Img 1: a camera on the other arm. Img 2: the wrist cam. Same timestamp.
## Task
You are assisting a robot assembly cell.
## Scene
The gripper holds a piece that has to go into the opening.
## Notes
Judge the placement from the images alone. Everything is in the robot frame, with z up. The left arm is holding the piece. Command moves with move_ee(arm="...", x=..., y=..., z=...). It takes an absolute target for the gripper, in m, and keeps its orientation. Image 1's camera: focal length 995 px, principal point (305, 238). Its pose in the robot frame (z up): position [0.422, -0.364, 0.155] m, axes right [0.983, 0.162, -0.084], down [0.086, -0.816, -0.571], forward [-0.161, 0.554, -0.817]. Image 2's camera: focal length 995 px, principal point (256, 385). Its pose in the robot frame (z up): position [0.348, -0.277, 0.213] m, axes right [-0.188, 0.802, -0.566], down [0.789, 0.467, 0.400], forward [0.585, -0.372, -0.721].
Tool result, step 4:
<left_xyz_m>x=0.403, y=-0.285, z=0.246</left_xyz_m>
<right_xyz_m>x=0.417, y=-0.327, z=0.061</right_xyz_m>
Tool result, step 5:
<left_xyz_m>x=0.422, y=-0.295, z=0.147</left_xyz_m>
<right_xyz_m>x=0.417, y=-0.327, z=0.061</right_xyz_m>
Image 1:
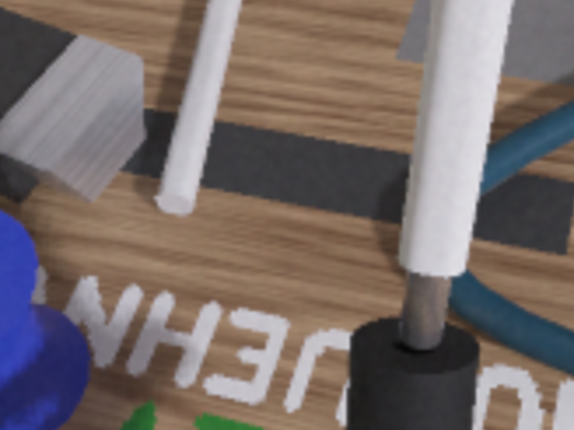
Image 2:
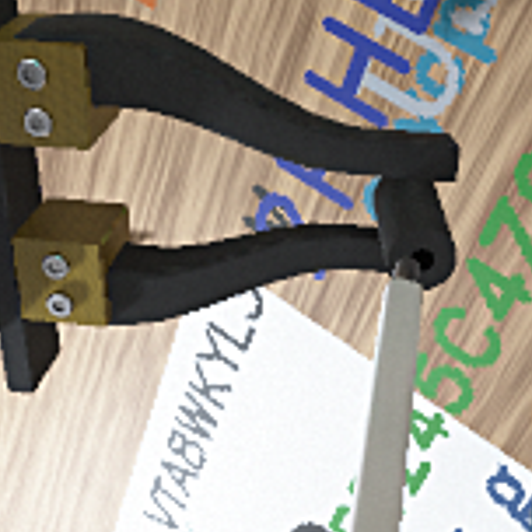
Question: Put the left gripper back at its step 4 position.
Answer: move_ee(arm="left", x=0.403, y=-0.285, z=0.246)

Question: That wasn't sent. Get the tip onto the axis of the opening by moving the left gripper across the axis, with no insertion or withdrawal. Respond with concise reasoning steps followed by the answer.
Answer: Now at x=0.422, y=-0.295, z=0.147
Move by x=0.000, y=0.002, z=-0.001
x: 0.422 + 0.000 = 0.422
y: -0.295 + 0.002 = -0.293
z: 0.147 - 0.001 = 0.146
Answer: move_ee(arm="left", x=0.422, y=-0.293, z=0.146)
